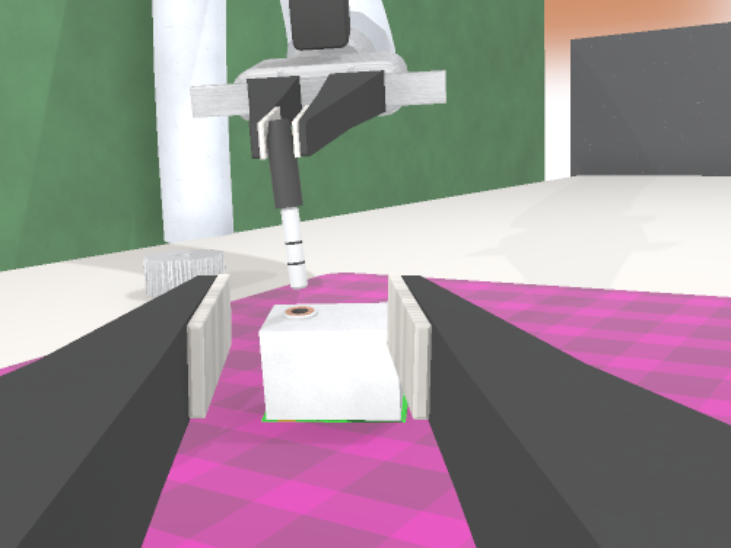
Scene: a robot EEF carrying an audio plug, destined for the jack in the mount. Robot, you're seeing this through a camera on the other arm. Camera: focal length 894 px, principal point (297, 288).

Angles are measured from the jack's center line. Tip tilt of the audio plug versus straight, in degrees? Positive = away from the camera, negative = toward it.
-8°
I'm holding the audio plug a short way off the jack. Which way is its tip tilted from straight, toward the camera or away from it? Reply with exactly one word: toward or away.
toward
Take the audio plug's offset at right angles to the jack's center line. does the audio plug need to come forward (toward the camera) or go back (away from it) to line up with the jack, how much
forward, 5.7 mm
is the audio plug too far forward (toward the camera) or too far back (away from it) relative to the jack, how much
too far back, 5.7 mm
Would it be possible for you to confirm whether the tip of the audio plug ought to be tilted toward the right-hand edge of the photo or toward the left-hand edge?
It ought to be tilted toward the left-hand edge.
